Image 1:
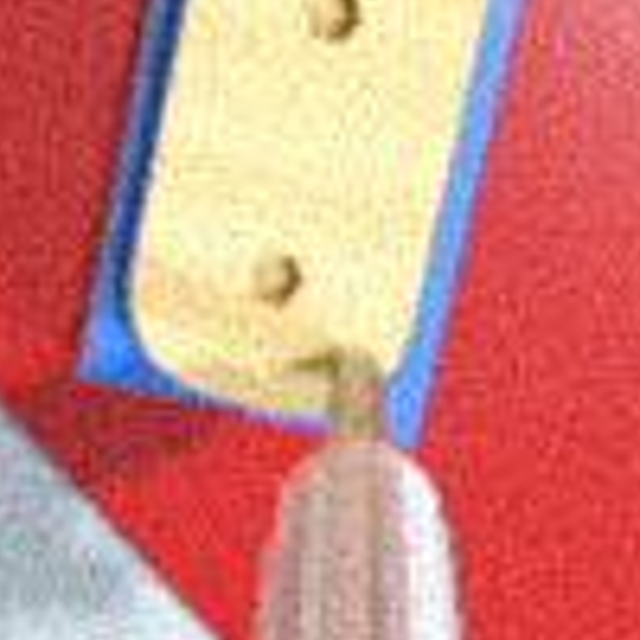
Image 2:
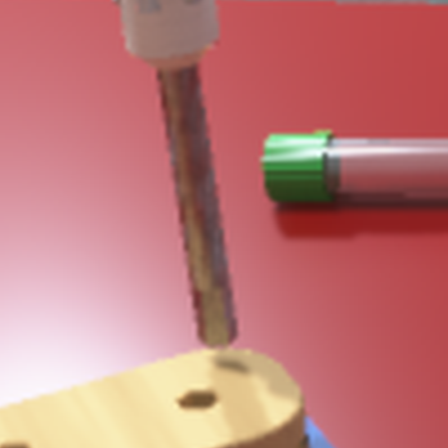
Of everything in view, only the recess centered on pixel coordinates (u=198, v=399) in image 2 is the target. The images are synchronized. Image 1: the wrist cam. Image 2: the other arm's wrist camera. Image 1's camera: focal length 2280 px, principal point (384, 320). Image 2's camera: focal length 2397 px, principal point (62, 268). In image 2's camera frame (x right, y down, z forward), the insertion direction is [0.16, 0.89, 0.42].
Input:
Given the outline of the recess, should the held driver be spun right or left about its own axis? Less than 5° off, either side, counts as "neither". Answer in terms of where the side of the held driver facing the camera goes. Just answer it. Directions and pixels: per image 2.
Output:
left
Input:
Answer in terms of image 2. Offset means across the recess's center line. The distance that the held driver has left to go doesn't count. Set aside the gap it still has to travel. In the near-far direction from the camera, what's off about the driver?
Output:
It's too far from the camera.
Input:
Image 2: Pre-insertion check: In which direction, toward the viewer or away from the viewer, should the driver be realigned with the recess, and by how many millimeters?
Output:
Toward the viewer, 12.2 mm
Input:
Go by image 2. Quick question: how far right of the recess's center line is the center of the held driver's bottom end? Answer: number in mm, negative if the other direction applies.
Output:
+4.4
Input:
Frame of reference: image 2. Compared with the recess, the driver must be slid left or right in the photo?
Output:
Left
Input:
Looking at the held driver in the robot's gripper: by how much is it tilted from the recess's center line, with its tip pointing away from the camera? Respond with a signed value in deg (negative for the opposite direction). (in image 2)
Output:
-0.2
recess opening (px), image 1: (273, 278)
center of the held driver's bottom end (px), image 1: (358, 372)
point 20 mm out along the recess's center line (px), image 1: (265, 323)
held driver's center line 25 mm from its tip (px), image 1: (357, 440)
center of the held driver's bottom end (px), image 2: (219, 340)
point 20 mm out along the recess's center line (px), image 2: (178, 276)
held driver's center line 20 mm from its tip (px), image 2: (200, 219)
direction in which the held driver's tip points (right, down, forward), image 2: [0.16, 0.89, 0.42]
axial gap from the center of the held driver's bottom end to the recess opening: 2.7 mm
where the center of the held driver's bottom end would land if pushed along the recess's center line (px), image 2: (221, 356)
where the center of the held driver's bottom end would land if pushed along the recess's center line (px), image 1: (358, 366)
